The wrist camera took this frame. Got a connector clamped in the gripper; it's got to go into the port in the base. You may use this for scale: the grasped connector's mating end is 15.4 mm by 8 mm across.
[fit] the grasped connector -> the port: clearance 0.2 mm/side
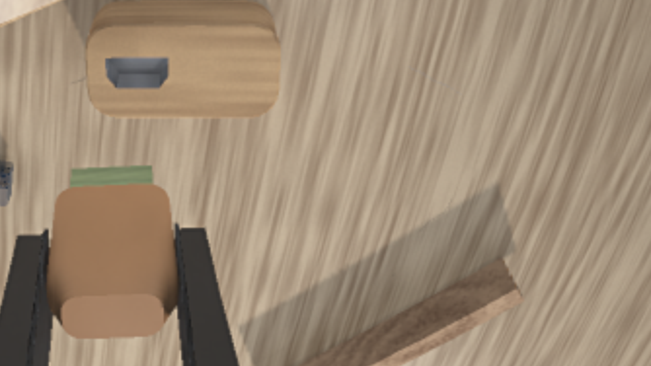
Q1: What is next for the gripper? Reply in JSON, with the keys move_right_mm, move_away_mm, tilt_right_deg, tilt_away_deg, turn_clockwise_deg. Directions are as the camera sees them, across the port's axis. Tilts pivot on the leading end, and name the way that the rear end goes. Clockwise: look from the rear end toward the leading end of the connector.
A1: {"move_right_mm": 1.3, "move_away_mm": -0.3, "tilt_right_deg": -5, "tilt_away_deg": 1, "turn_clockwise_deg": 0}
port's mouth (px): [137, 73]
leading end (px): [112, 184]
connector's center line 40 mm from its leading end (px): [112, 316]
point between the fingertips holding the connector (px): [113, 258]
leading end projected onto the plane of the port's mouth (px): [131, 73]
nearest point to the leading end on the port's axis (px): [119, 183]
